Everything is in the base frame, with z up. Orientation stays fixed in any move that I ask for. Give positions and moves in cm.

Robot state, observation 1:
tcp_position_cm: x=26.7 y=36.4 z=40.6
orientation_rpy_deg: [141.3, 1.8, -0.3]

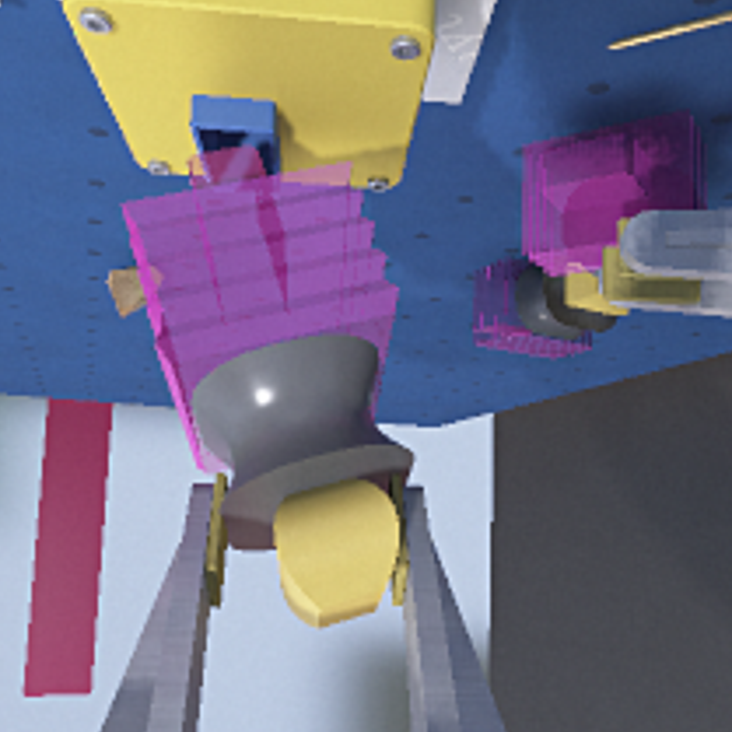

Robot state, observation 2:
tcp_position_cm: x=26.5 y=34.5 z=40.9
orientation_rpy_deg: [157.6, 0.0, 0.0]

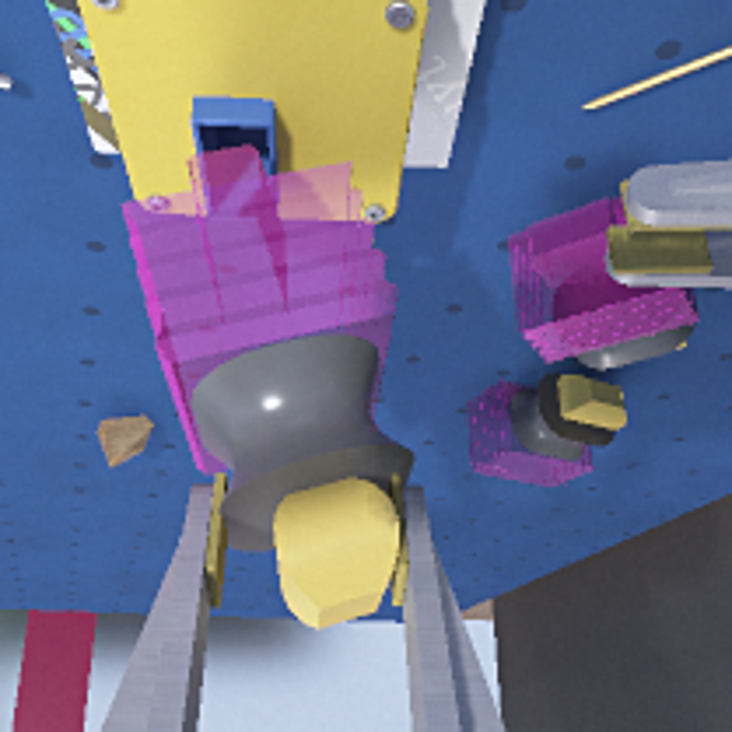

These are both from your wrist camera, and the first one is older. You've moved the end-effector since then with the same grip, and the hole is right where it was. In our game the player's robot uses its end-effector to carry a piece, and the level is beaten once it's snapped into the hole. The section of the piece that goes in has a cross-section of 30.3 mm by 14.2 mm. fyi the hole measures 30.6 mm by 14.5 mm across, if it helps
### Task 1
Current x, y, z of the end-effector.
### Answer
x=26.5 y=34.5 z=40.9

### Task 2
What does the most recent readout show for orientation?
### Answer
[157.6, 0.0, 0.0]

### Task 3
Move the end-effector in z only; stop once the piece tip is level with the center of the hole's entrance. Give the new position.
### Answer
x=26.5 y=34.5 z=40.0
